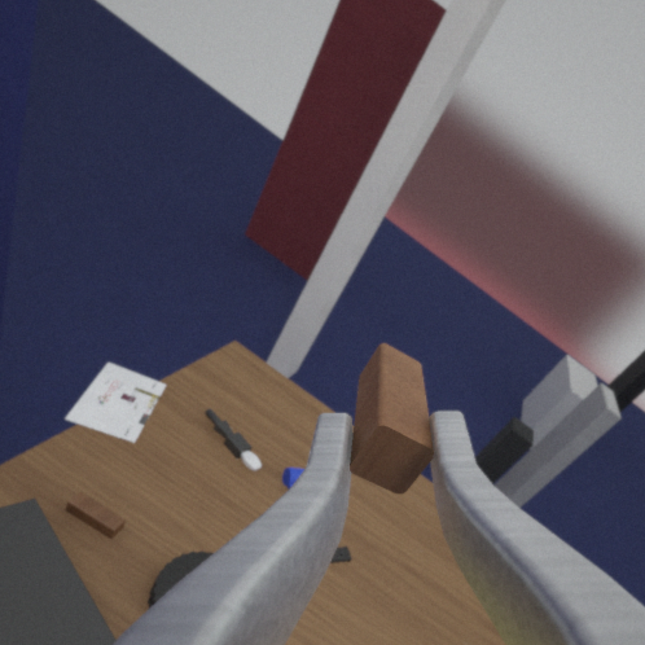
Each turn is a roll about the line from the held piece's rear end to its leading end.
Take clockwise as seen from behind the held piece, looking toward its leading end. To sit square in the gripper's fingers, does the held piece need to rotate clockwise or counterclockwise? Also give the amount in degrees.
32° counterclockwise
